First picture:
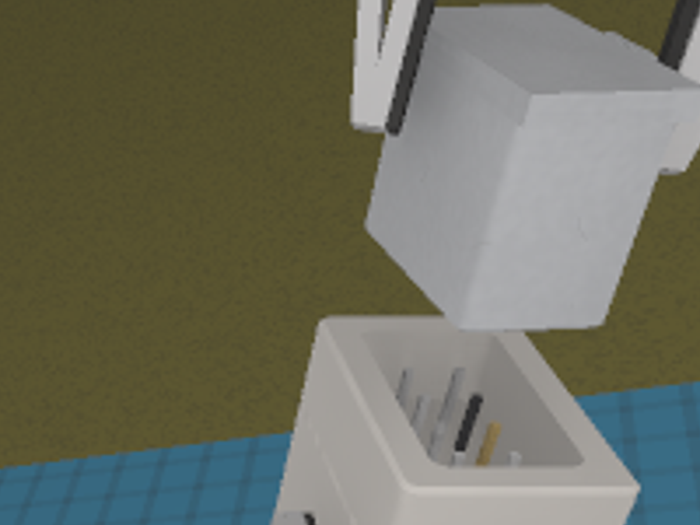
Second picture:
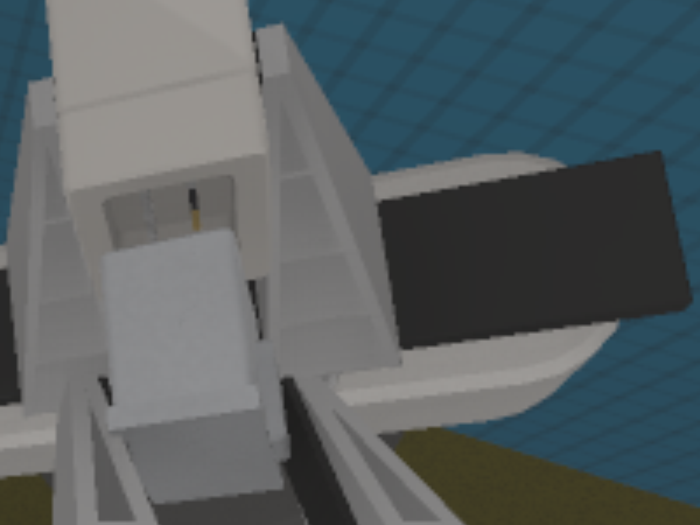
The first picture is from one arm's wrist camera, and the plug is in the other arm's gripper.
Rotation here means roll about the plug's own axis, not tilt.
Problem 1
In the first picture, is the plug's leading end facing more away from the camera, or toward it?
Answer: away
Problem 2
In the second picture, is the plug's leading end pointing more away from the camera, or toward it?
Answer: away
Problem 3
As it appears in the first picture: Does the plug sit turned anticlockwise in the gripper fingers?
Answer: yes
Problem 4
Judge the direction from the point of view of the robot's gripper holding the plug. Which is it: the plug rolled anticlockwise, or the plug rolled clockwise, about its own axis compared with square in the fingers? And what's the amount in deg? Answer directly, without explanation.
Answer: 28° anticlockwise
